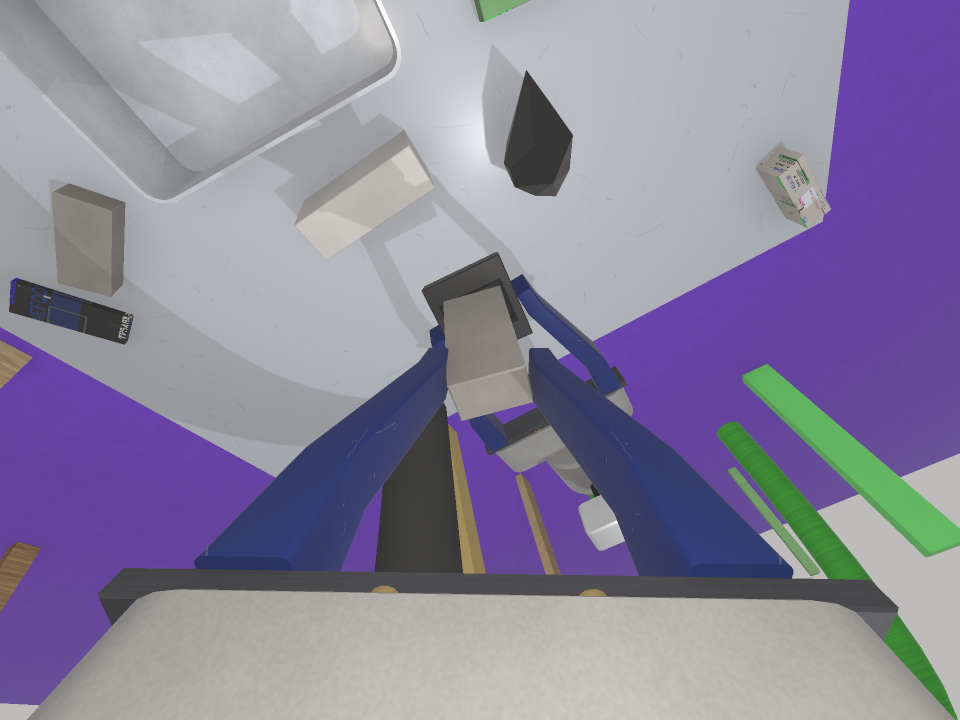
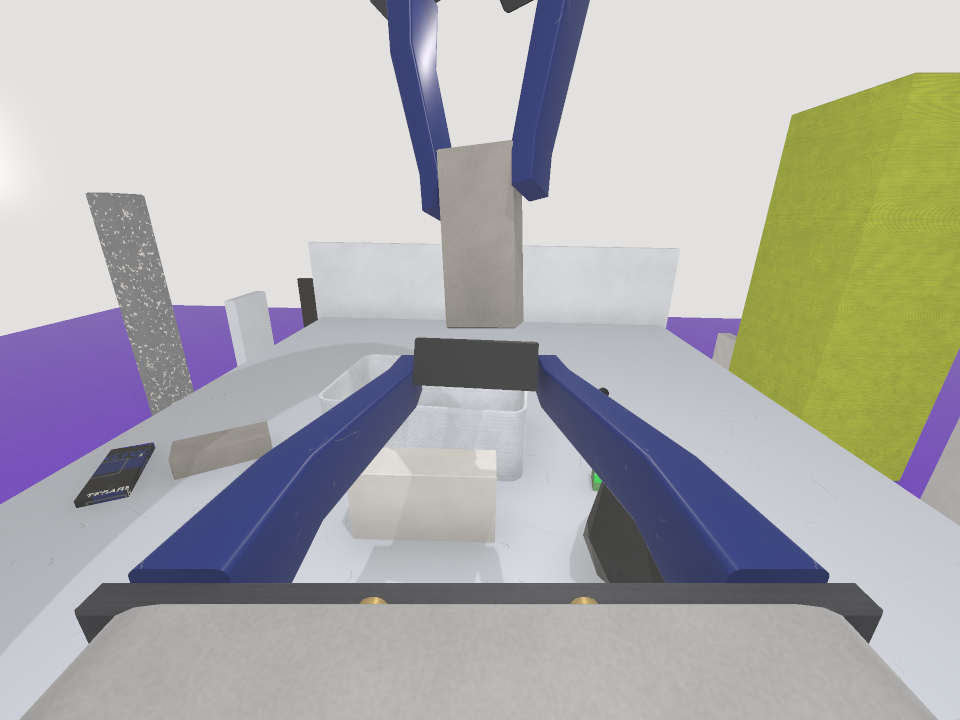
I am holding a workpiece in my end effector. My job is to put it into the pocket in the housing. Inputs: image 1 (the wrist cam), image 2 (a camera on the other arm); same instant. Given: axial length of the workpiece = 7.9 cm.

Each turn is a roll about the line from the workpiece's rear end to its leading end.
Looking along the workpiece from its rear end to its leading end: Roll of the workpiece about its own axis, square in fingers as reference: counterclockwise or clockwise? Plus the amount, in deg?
Counterclockwise, 14 deg

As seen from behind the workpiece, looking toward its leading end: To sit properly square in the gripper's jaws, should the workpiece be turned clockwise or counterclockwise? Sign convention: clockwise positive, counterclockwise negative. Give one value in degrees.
14

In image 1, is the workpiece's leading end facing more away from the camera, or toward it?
Away

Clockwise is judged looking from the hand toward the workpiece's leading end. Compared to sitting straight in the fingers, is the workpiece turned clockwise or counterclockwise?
Counterclockwise
